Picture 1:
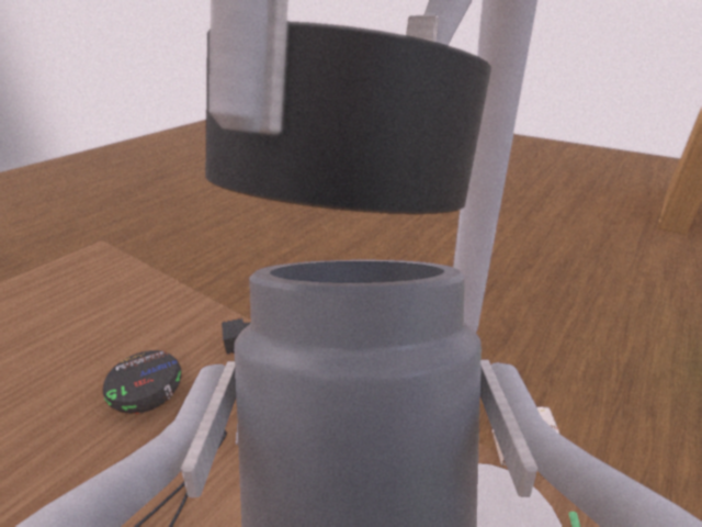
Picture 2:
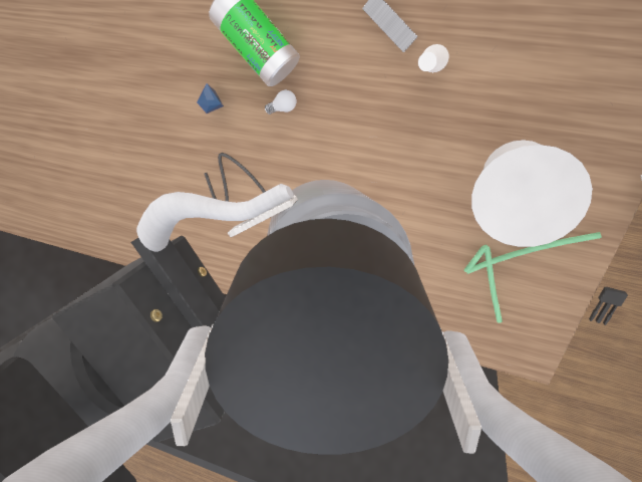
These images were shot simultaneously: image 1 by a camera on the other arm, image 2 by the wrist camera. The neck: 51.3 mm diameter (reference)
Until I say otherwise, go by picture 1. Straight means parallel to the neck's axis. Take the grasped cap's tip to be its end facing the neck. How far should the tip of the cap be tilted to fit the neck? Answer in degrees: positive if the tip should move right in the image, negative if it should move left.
+7°
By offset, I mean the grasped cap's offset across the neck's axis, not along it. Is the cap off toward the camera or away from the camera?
toward the camera
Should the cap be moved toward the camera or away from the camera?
away from the camera
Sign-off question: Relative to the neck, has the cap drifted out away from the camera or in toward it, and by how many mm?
In toward the camera, 7 mm
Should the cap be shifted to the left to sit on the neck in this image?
No
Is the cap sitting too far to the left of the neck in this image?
Yes
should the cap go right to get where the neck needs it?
yes
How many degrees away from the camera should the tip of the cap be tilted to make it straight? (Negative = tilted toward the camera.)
-11°
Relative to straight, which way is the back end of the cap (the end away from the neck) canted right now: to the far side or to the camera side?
Camera side
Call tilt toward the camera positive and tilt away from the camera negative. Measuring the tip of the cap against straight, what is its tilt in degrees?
-11°
